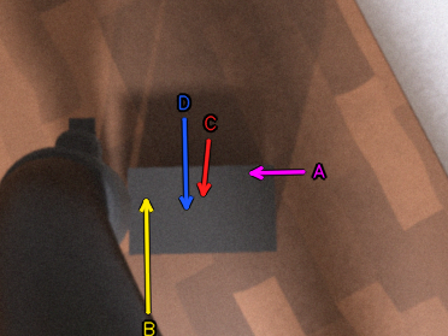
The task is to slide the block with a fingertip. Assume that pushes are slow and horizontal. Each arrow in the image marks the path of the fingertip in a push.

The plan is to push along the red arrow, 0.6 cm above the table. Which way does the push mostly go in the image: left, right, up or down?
down

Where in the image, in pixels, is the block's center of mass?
(202, 210)

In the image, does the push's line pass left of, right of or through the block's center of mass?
Through it

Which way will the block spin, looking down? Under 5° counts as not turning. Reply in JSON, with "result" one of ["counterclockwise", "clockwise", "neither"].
{"result": "neither"}
